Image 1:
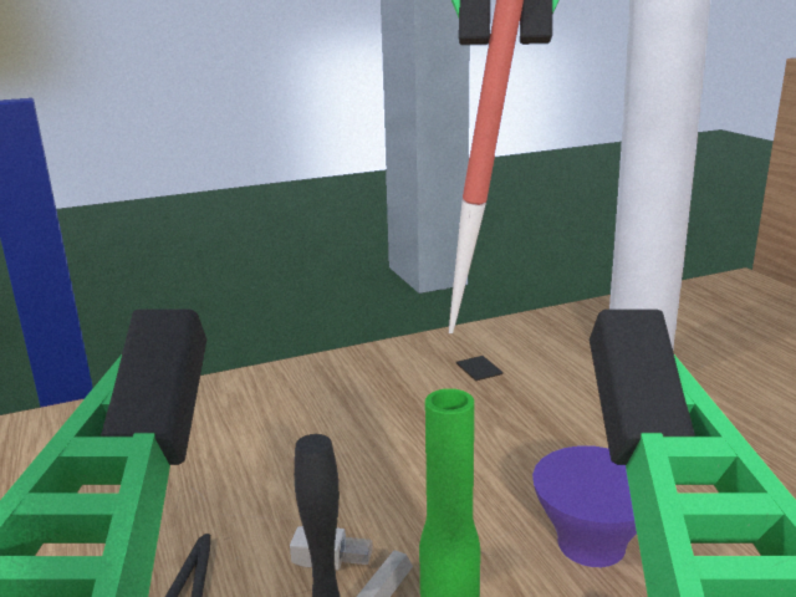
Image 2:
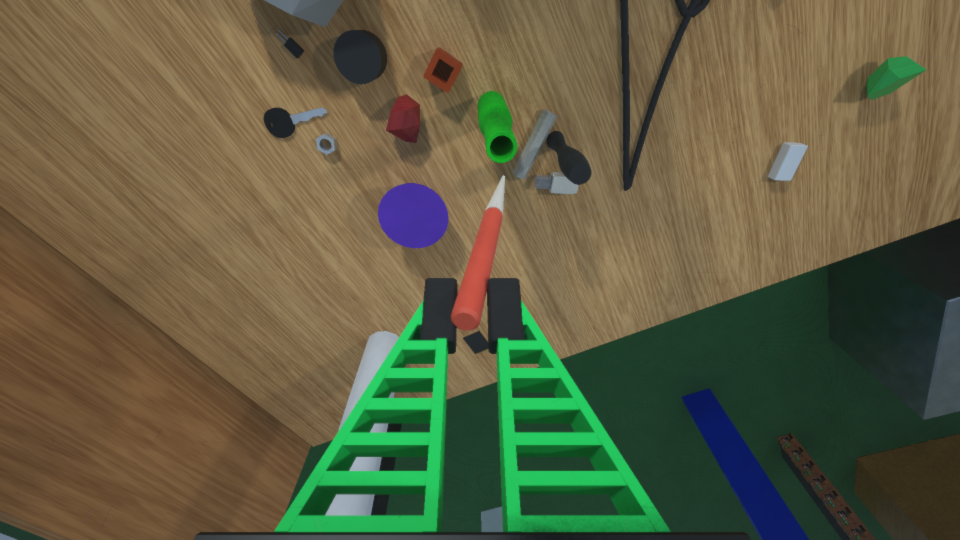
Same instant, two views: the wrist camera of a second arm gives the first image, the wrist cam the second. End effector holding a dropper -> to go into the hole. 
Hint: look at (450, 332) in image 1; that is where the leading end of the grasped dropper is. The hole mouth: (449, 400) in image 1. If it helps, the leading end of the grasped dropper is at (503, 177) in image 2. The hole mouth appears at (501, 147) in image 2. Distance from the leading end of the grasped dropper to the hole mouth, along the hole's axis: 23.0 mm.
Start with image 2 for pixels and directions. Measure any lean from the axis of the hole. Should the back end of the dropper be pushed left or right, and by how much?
Right, 9°
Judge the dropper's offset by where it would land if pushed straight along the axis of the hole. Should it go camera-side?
Yes.
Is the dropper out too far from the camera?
Yes
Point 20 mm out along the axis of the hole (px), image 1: (449, 351)
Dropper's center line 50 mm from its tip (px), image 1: (473, 203)
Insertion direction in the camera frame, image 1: [0.03, 0.92, 0.39]
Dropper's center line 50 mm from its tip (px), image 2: (493, 214)
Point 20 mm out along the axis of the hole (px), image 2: (504, 157)
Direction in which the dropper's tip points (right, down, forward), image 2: [0.16, -0.54, 0.83]
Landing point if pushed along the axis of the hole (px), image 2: (500, 164)
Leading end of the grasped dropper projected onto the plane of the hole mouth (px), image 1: (450, 387)
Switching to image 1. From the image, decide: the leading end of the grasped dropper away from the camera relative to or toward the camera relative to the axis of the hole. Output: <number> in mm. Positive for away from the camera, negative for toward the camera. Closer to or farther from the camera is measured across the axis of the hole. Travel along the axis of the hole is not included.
+9.7
